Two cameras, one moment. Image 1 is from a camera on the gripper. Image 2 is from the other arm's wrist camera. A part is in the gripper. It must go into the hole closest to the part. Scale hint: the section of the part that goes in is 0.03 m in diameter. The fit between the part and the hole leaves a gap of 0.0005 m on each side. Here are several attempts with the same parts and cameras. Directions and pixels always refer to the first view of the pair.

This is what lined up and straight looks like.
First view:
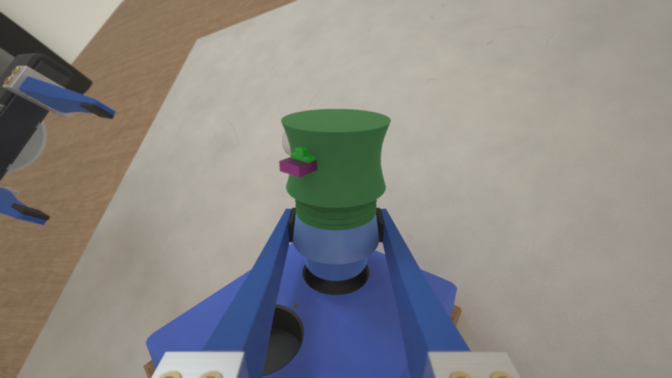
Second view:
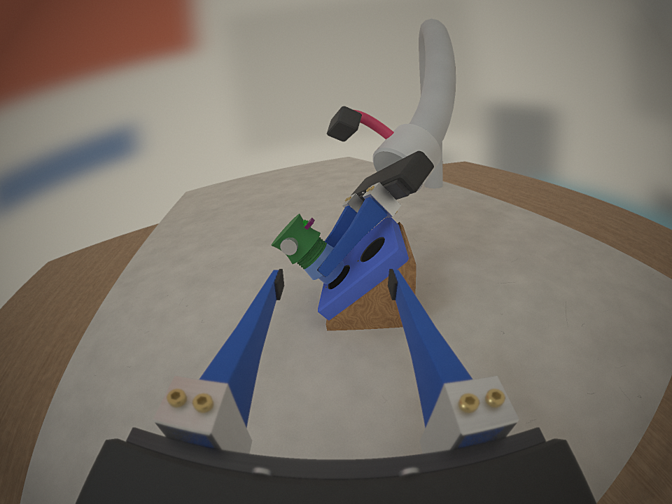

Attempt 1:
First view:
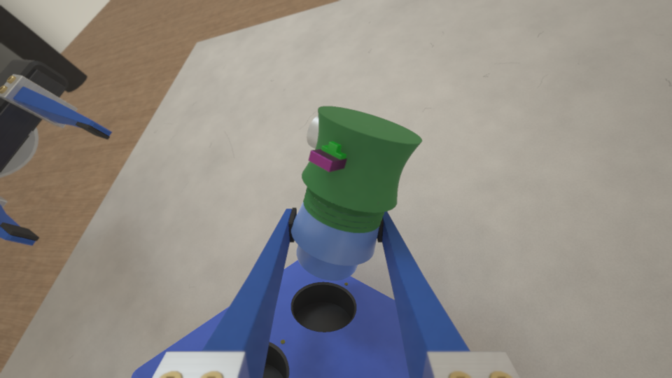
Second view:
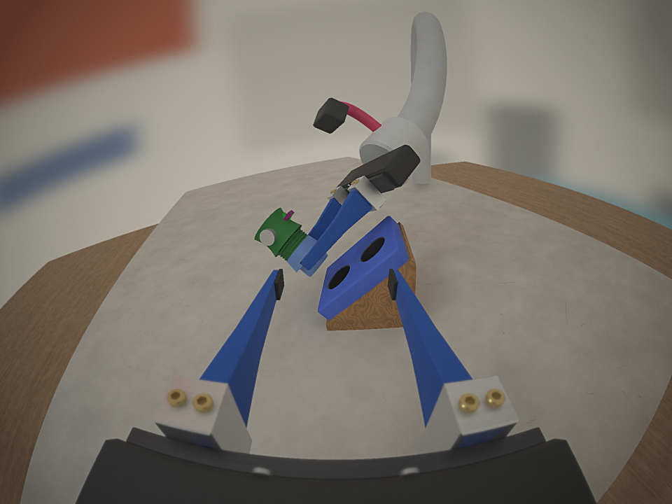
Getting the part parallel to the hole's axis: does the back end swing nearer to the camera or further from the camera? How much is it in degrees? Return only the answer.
0°
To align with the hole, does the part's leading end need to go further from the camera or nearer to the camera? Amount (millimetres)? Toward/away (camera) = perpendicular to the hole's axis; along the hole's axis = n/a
5 mm nearer
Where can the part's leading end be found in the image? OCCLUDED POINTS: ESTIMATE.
[326, 259]
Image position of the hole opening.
[323, 304]
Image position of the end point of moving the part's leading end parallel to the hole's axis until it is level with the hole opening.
[324, 297]
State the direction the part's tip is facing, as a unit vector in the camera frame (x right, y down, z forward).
[-0.27, 0.88, 0.40]

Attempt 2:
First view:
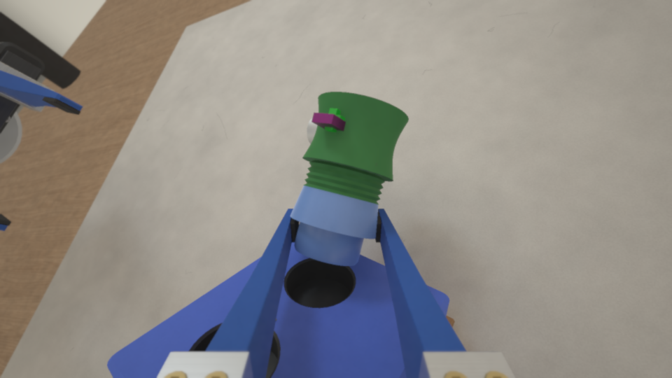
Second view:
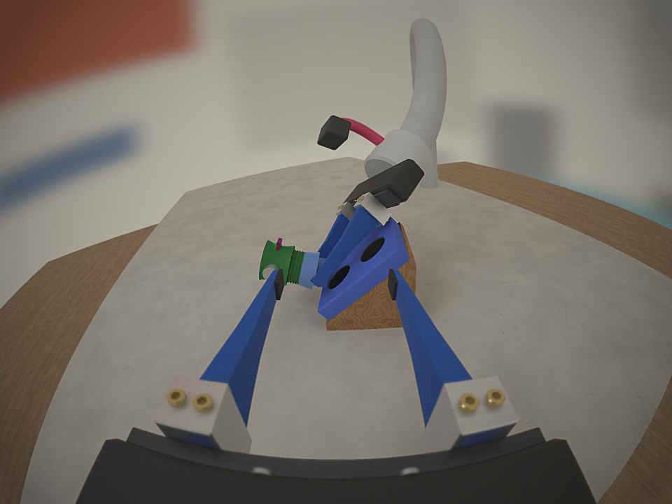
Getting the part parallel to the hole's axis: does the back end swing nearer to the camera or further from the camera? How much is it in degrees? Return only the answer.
27° nearer
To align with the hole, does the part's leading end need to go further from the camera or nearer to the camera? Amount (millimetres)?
4 mm nearer
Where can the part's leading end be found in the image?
[325, 255]
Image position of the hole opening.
[320, 279]
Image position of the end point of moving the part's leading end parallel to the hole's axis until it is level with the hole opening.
[325, 272]
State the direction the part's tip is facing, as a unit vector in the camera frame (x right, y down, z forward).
[-0.25, 0.97, -0.02]

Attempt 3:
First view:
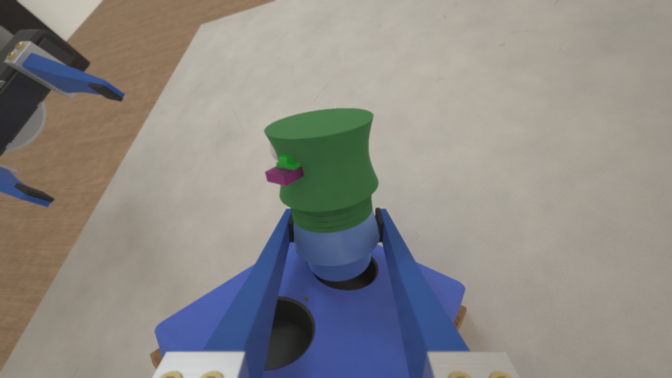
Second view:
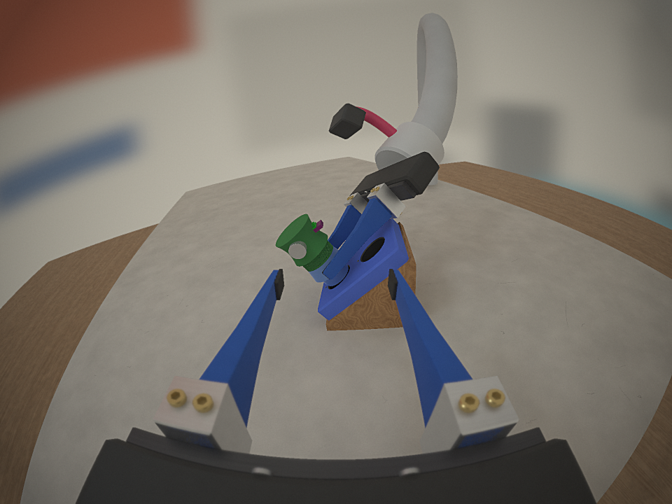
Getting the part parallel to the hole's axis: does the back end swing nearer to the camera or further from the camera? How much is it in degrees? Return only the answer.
1° further
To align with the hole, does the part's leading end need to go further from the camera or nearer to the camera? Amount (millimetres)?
0 mm
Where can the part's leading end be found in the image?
[340, 260]
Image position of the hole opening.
[344, 265]
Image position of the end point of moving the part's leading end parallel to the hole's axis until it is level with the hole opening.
[339, 265]
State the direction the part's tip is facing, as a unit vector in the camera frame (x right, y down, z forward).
[0.13, 0.89, 0.44]

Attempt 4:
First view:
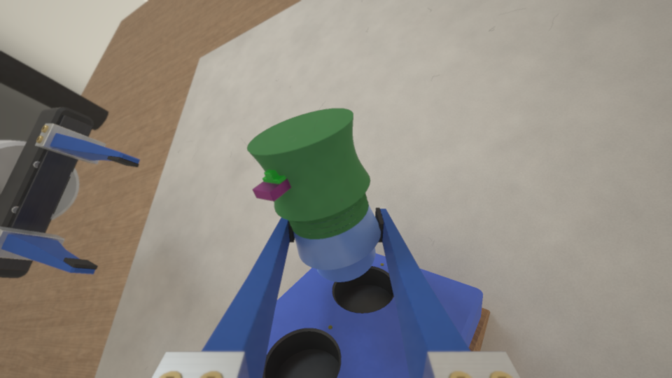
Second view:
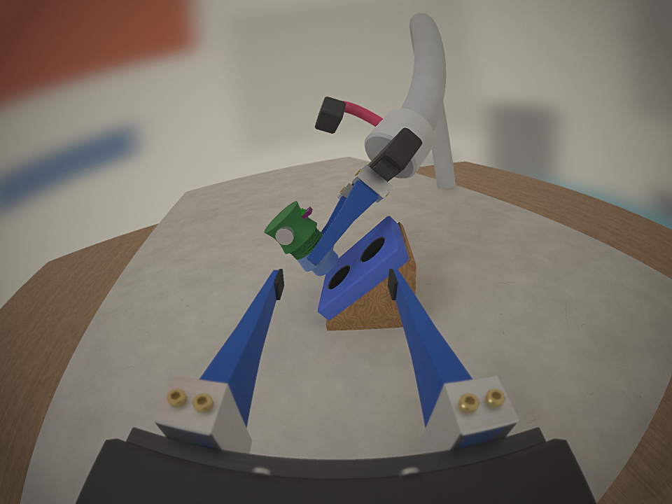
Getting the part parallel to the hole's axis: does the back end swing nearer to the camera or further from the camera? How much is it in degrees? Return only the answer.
2° further
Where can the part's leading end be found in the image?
[346, 259]
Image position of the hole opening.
[363, 287]
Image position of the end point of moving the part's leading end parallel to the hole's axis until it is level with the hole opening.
[350, 288]
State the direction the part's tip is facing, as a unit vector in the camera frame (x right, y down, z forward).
[0.27, 0.84, 0.47]

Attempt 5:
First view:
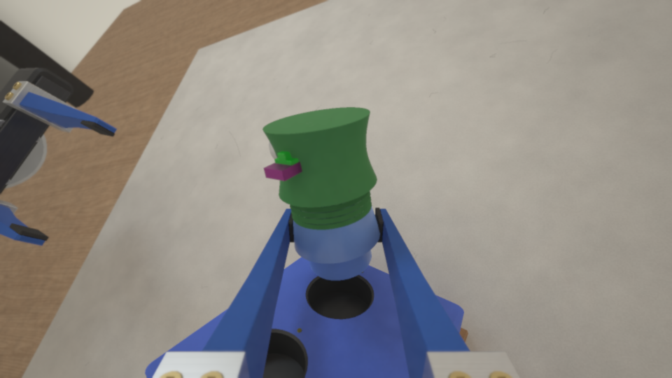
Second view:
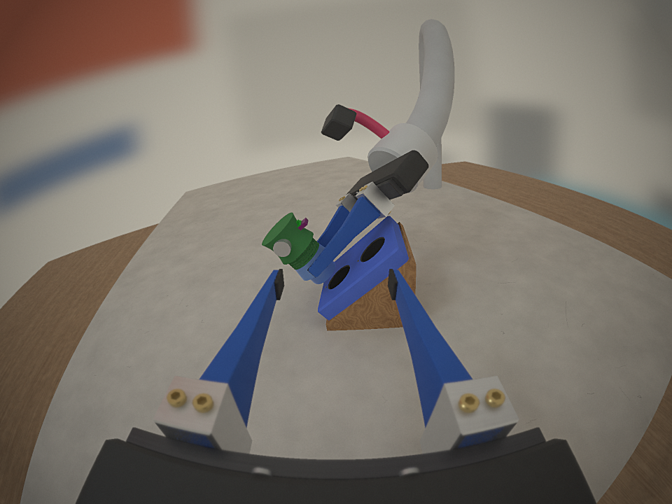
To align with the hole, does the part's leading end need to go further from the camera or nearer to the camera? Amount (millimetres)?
6 mm nearer
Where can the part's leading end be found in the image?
[340, 260]
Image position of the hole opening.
[339, 292]
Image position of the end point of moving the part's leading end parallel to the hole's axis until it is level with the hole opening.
[340, 283]
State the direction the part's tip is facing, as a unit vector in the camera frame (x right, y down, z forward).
[0.15, 0.91, 0.40]
